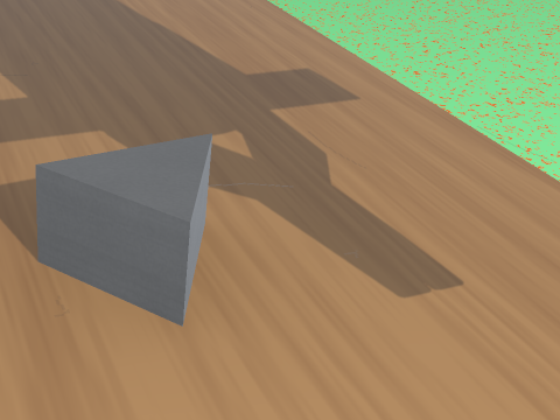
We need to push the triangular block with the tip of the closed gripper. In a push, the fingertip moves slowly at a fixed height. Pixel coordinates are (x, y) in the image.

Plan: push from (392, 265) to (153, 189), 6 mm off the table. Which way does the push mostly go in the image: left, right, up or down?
left

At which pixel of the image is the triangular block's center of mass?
(144, 220)

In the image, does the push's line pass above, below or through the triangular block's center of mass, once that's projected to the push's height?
Above it

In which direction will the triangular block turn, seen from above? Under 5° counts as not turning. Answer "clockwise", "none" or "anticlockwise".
anticlockwise
